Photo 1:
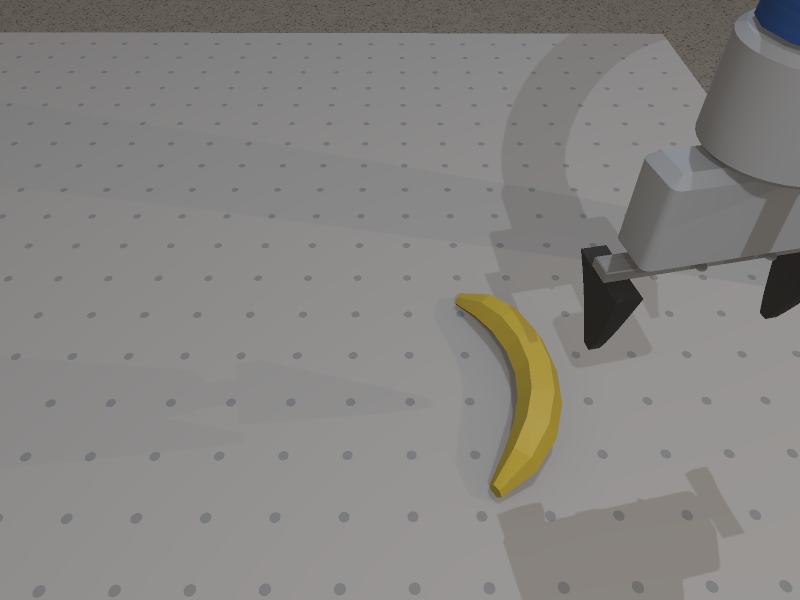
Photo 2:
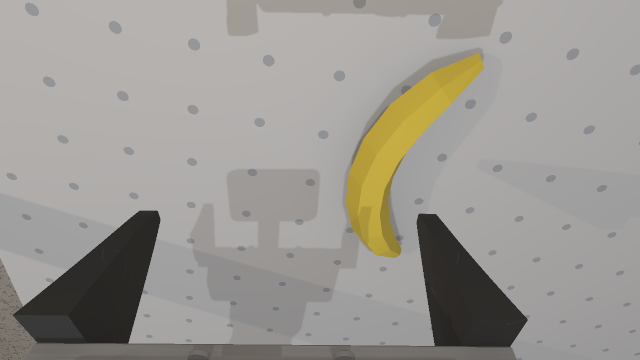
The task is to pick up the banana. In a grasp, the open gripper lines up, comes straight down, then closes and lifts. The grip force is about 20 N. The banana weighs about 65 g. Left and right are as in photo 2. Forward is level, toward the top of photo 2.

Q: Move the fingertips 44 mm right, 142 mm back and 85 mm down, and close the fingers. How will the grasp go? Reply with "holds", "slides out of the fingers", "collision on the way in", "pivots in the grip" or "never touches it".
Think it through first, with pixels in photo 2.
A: Open fingertips: (301, 268) and (423, 269)
Their height above the table: 15 mm
Way in: clear.
Between the pads: nothing. They close 14 mm to the side of it.
Answer: never touches it

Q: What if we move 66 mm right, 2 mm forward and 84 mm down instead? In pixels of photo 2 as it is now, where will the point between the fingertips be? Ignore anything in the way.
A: (423, 101)

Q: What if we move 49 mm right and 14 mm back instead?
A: (416, 242)

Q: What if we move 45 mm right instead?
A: (412, 216)
